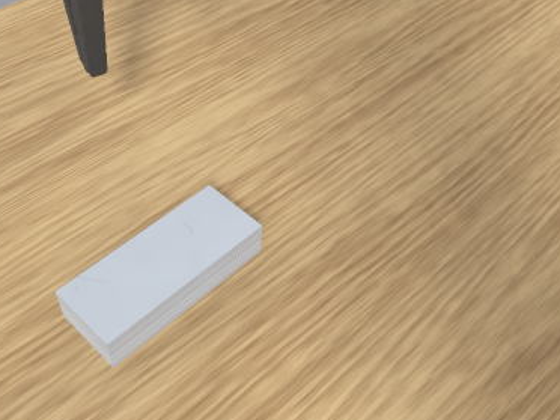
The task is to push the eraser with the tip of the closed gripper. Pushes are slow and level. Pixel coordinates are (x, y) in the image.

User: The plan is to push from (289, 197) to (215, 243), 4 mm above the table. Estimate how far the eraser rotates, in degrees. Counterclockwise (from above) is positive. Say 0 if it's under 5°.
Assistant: 0
